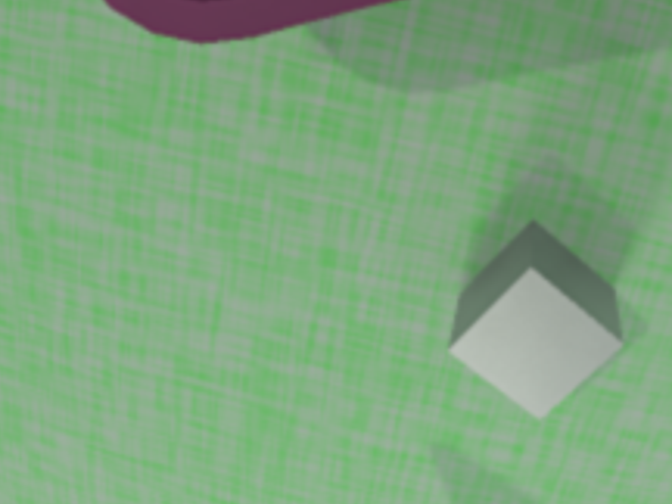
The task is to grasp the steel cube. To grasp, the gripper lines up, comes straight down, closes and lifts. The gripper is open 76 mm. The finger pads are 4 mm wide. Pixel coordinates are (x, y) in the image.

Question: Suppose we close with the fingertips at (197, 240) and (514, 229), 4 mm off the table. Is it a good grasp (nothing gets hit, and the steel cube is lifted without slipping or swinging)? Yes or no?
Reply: No
